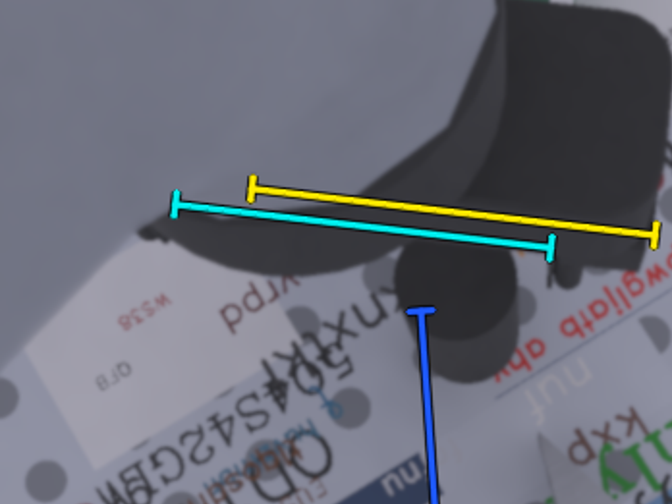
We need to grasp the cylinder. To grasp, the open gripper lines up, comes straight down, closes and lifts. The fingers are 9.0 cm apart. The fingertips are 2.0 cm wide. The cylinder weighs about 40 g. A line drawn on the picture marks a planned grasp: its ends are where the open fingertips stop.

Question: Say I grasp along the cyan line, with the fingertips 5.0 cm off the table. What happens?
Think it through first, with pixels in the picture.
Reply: Open fingertips: (175, 204) and (550, 247)
Way in: clear.
The fingers overlap it by 2.5 cm from their tips.
They only catch its edge, so the first finger pushes it aside.
Answer: A finger catches its edge, and pushes it aside.
